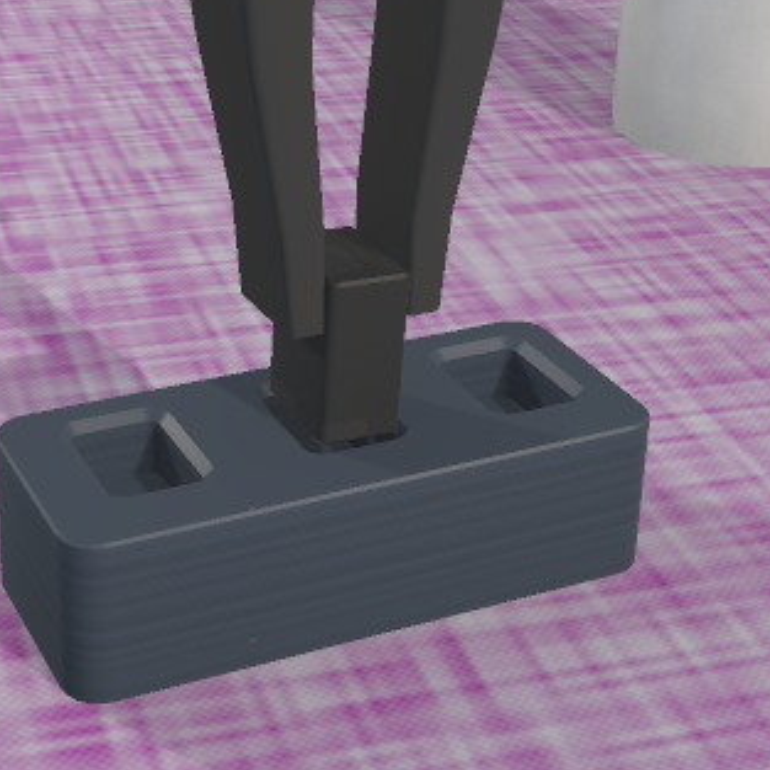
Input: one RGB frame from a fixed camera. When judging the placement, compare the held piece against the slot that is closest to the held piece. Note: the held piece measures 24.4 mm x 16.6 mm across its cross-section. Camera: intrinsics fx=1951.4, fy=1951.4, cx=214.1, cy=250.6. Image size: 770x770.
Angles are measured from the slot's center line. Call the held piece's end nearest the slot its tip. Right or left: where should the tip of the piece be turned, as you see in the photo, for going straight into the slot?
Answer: right

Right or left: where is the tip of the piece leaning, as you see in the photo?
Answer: left

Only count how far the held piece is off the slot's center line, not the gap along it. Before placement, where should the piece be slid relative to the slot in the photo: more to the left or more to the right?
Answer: It should be slid more to the left.

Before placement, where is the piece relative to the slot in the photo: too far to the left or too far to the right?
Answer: It's too far to the right.

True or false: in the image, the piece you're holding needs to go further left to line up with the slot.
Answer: True
